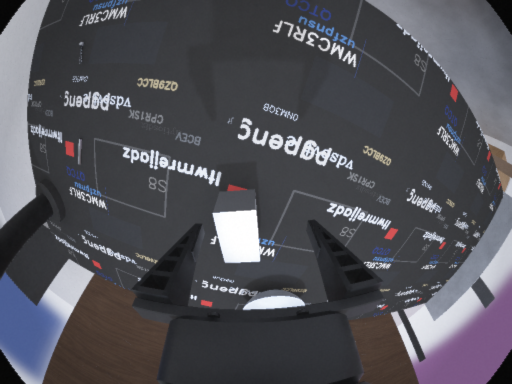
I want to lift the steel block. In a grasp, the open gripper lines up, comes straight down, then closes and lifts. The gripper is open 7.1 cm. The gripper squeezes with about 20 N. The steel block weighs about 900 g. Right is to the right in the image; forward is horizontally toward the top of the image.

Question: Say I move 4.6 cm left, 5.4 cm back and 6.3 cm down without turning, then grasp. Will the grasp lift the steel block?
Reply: No.

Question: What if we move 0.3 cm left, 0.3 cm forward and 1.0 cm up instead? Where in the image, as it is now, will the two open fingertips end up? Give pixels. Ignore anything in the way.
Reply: (195, 233) and (307, 230)

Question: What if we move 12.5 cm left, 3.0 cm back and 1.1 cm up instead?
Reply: (91, 251) and (145, 261)

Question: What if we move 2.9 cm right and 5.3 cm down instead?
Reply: (246, 192) and (321, 190)

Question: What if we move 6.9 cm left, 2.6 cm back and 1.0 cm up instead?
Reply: (130, 255) and (209, 262)
